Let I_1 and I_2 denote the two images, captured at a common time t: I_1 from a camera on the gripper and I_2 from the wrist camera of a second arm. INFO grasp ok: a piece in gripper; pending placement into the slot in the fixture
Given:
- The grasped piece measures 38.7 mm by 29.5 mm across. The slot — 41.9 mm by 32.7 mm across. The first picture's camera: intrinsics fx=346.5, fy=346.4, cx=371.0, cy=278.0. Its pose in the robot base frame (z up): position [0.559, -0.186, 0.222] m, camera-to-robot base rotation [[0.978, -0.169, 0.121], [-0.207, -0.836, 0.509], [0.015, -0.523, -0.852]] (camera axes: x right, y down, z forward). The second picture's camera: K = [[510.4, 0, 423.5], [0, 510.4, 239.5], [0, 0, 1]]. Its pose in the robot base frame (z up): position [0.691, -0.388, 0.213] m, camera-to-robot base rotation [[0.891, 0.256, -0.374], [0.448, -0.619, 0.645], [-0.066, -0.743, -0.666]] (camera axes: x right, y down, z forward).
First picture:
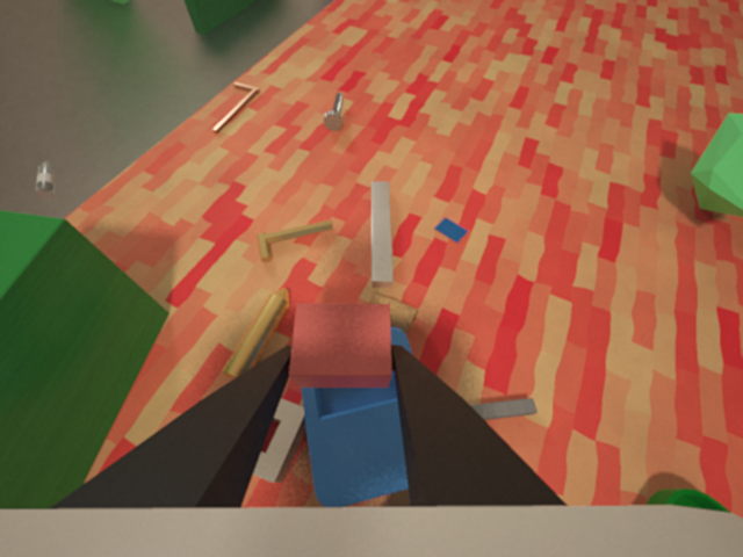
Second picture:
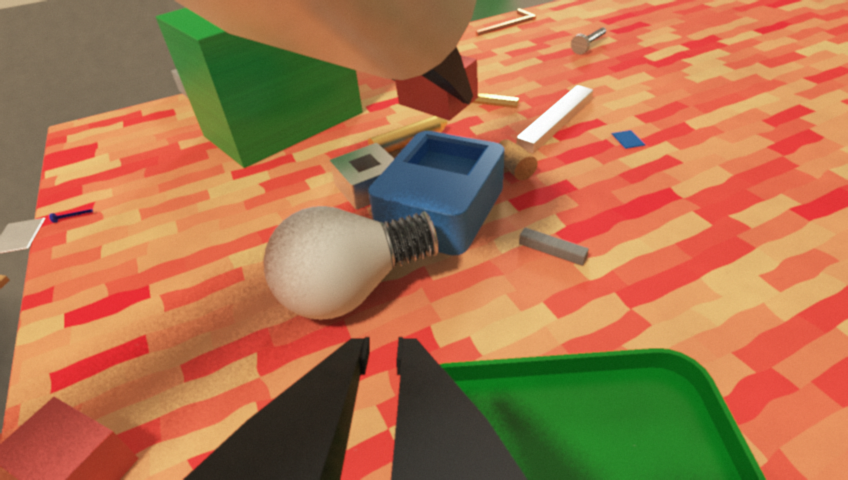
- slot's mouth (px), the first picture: [355, 375]
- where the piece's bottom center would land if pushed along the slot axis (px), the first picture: [348, 376]
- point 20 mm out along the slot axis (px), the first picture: [354, 364]
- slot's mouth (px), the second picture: [446, 153]
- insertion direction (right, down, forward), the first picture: [-0.01, 0.52, 0.85]
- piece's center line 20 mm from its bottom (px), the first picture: [342, 341]
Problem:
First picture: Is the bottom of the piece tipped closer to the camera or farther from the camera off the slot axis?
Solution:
farther
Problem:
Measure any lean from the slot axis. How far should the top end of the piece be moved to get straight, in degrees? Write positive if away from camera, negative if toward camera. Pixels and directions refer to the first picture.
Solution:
+4°
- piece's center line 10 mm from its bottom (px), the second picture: [436, 86]
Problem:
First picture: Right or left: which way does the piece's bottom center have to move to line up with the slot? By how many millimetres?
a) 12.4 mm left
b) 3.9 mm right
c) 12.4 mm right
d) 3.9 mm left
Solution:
b
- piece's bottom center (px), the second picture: [438, 101]
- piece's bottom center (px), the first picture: [344, 354]
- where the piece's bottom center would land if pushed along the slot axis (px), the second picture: [440, 152]
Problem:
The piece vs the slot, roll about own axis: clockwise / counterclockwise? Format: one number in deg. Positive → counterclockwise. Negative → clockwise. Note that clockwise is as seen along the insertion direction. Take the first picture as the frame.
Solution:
-13
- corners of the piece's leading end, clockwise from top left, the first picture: [305, 324], [386, 324], [387, 387], [299, 387]
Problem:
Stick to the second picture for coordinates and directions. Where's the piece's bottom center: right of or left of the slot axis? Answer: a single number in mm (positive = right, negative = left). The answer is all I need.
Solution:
-3.4
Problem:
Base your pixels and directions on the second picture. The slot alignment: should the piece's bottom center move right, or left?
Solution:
right
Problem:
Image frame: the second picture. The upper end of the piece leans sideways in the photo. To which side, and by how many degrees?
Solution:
Left, 2°
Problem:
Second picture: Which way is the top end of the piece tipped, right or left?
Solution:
It's tipped left.
